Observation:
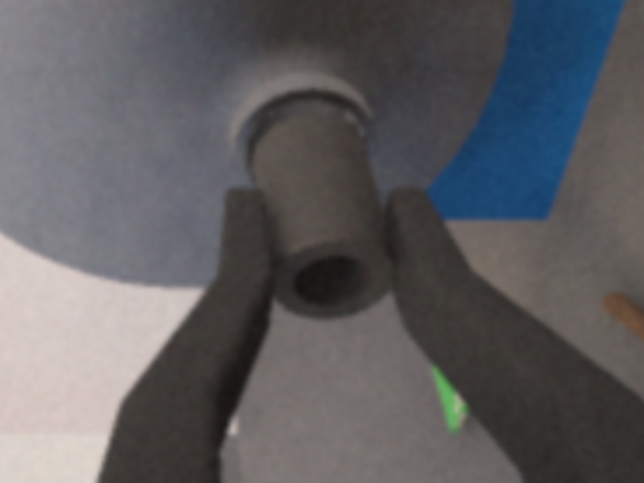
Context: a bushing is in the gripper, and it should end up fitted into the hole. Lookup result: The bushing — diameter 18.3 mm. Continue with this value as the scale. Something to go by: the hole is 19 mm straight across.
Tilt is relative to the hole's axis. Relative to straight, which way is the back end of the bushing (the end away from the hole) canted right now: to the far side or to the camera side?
Far side
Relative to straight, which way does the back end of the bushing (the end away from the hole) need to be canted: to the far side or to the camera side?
Camera side
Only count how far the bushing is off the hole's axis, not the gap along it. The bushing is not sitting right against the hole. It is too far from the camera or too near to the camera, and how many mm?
Too near to the camera, by 1.6 mm.
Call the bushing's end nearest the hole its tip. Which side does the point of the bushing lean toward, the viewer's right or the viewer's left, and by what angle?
The viewer's right, 2.0°
